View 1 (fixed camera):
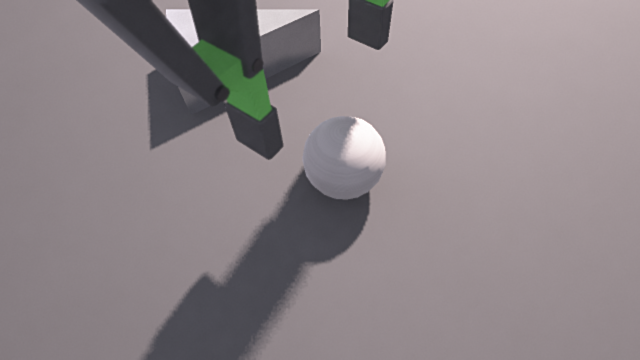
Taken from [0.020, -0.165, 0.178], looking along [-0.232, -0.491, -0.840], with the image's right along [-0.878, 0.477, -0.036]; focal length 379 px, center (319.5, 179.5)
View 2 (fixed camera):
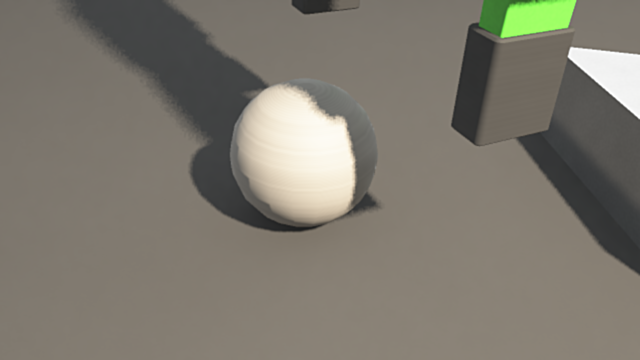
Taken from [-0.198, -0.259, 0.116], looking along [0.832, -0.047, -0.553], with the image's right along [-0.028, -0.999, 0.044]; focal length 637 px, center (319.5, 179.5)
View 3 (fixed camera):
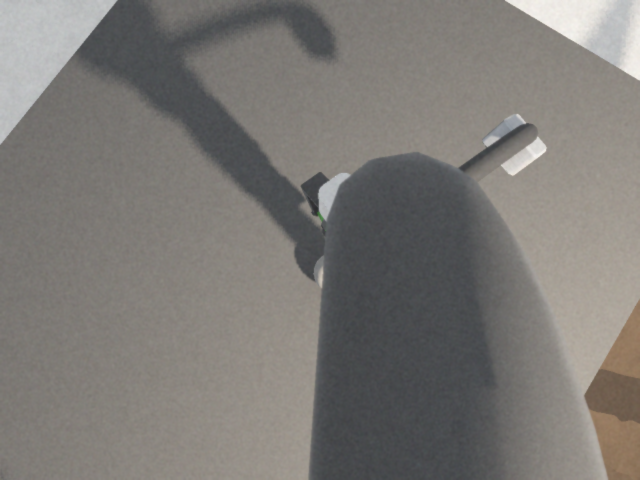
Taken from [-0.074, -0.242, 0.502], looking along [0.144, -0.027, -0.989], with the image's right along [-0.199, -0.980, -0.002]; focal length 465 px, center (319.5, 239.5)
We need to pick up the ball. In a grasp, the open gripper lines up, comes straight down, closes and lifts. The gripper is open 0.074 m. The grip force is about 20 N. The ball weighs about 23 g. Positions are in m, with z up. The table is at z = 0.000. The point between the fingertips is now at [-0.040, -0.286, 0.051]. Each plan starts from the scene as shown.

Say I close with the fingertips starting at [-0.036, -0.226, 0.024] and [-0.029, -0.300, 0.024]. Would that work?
Yes.

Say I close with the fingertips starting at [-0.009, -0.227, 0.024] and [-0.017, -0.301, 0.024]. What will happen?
It slips out as the fingers close.

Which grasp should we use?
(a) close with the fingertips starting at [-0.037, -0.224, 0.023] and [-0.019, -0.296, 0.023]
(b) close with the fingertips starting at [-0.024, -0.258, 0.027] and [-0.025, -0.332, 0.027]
(a)

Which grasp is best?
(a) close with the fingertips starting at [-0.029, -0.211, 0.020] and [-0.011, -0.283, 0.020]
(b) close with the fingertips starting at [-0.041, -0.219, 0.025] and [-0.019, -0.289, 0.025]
(b)

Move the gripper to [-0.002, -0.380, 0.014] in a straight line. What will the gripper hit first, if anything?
The triangular steel block

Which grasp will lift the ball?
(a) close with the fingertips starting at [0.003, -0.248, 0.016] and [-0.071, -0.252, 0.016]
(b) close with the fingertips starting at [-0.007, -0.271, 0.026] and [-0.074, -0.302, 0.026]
(a)

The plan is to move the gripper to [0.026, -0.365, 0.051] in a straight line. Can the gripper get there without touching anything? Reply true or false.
true
